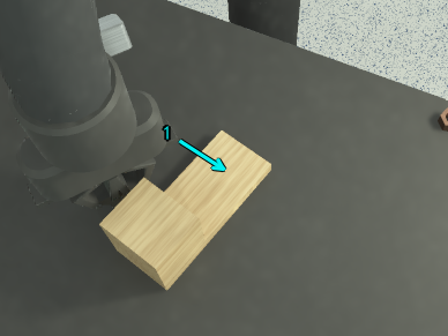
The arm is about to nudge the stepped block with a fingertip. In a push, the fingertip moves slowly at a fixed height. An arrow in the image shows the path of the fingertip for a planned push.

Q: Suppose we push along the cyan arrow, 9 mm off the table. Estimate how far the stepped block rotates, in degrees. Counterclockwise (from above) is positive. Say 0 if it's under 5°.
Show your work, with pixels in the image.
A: The push goes from [180, 141] to [223, 169].
In the image, it goes mostly right.
The center of mass is at [171, 222]. Projected to the push's height, it's at [174, 228].
The push's line passes above the center of mass.
Pushing right, above the center of mass, turns it clockwise.
Answer: -22
